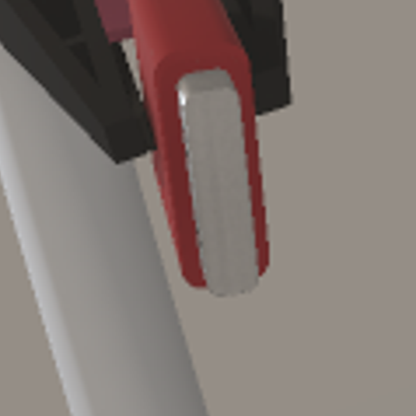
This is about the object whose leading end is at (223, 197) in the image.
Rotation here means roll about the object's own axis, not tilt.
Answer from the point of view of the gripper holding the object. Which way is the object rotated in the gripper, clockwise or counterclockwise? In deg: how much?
Counterclockwise, 9°

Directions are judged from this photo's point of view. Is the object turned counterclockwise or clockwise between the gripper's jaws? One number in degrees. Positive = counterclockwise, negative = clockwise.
-9

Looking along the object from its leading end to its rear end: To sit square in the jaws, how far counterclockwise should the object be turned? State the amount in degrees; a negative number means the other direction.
9

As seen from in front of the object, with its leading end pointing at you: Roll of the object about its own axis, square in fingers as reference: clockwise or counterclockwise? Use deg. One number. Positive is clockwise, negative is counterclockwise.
9
